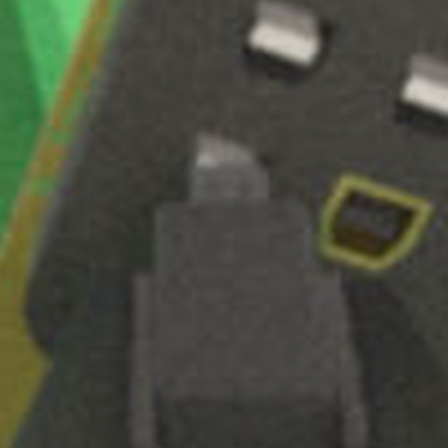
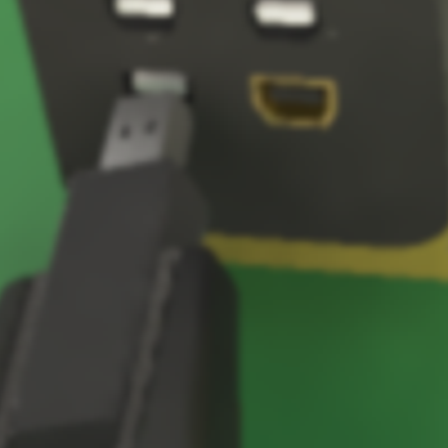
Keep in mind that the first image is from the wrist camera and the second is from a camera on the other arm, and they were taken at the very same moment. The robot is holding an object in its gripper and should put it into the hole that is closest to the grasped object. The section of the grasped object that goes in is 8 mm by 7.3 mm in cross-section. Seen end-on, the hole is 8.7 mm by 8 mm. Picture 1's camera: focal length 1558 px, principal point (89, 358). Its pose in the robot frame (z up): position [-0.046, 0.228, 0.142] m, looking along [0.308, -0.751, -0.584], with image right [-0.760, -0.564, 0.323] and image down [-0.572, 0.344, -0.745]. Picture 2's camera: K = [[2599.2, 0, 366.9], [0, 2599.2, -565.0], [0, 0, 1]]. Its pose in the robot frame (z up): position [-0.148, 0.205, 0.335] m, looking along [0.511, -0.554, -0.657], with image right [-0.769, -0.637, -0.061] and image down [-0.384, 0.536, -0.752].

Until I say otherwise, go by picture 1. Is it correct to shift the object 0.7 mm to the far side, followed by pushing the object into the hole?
No. That move goes the wrong way. Tilt the object's tail end 4.1° to the far side, pivoting on its tip. Twist it 21.2° clockwise, as seen from its tail end. Move the object 0.7 mm to the near side. Then guide it straight in.
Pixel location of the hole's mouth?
(223, 177)
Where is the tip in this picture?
(226, 193)
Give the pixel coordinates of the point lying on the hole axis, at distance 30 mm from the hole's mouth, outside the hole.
(224, 339)
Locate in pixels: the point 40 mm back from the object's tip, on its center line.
(243, 403)
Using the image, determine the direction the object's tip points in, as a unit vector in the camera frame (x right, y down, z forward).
[0.04, -0.54, 0.84]
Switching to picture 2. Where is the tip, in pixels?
(159, 111)
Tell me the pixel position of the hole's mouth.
(158, 92)
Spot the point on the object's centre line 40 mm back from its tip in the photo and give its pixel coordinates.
(92, 398)
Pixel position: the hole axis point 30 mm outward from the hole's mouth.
(111, 311)
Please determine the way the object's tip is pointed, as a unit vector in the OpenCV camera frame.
[0.12, -0.60, 0.79]
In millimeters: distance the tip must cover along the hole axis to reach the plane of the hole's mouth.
2.3 mm
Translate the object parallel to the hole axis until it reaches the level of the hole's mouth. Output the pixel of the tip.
(163, 95)
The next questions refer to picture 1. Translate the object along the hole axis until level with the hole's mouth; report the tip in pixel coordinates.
(226, 182)
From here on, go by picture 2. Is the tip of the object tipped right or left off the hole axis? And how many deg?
Right, 0.9°
